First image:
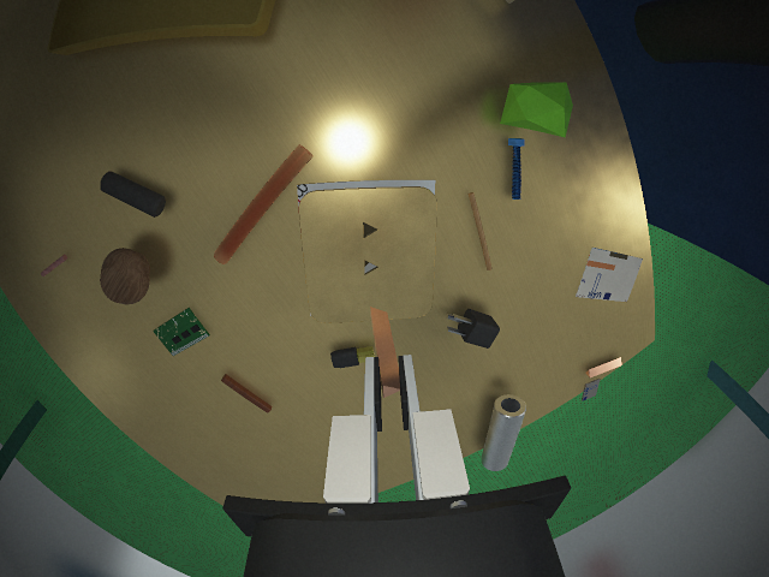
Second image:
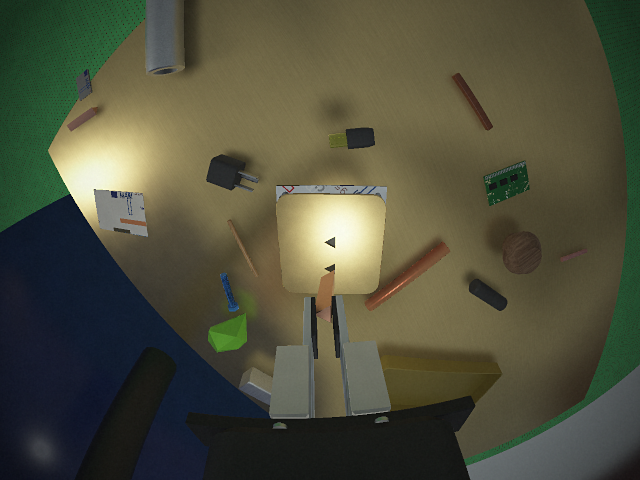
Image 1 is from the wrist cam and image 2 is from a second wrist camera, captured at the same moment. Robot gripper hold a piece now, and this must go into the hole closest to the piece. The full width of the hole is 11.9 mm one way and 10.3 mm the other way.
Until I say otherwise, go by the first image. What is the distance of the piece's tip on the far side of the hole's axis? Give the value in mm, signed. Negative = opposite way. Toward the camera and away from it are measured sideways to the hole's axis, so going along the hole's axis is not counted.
+3.3
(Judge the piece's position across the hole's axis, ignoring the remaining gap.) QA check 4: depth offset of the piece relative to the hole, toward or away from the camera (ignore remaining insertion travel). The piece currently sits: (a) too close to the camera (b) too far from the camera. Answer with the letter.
b
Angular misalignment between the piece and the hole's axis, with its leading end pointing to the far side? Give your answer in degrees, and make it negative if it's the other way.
-12
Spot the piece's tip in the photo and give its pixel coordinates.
(376, 313)
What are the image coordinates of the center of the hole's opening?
(369, 267)
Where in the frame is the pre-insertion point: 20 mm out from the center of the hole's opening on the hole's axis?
(371, 278)
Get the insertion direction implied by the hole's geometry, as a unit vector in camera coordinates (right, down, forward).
[-0.11, -0.44, 0.89]
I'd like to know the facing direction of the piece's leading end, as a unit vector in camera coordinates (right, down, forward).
[-0.14, -0.61, 0.78]
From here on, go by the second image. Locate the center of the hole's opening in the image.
(331, 242)
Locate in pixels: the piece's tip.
(330, 277)
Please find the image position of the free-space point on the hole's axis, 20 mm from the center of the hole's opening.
(331, 252)
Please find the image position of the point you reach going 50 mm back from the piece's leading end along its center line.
(325, 310)
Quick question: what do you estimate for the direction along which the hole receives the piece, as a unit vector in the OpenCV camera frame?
[0.04, -0.45, 0.89]
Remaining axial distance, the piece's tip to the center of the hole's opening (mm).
62.6 mm
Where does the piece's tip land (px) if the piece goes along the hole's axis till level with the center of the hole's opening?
(331, 239)
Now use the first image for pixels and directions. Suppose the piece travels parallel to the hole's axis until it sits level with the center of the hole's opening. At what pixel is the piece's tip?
(369, 271)
